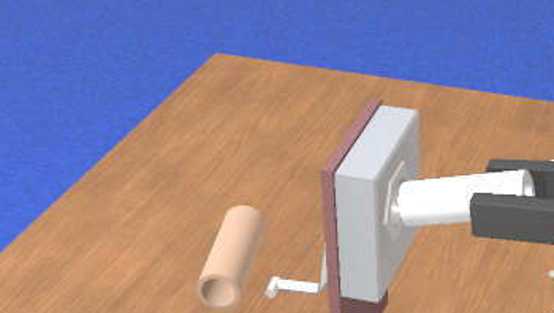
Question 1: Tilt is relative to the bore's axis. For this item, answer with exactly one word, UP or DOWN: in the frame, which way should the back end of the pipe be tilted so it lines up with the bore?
DOWN

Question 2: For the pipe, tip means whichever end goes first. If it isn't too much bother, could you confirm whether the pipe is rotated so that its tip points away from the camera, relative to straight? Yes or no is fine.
Yes
